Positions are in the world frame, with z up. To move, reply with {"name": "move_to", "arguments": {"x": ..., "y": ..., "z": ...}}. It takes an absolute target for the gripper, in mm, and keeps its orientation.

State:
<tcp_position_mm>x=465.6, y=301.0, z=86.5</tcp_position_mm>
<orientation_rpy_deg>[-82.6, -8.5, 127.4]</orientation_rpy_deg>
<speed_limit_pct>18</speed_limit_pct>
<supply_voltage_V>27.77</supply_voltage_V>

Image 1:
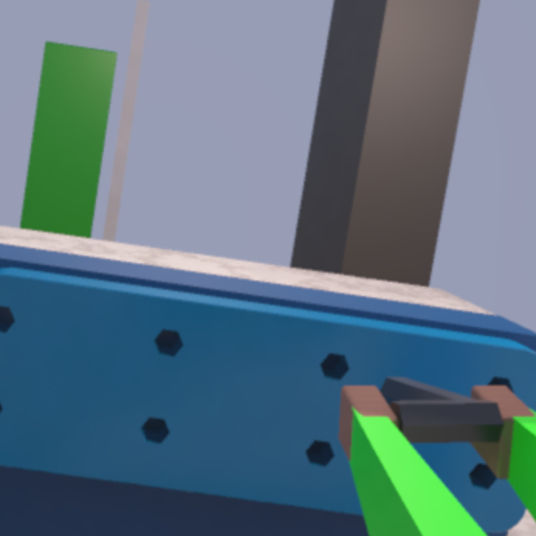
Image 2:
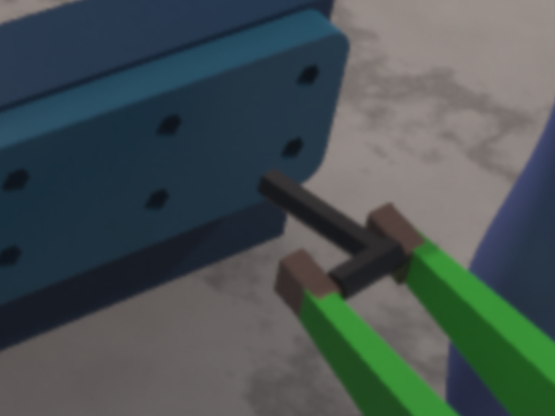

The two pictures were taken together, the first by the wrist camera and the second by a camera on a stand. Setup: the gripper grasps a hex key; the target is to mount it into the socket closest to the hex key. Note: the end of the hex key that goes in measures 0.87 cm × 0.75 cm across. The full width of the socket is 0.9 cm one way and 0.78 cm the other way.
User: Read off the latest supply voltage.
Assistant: 27.77 V
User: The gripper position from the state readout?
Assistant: x=465.6, y=301.0, z=86.5
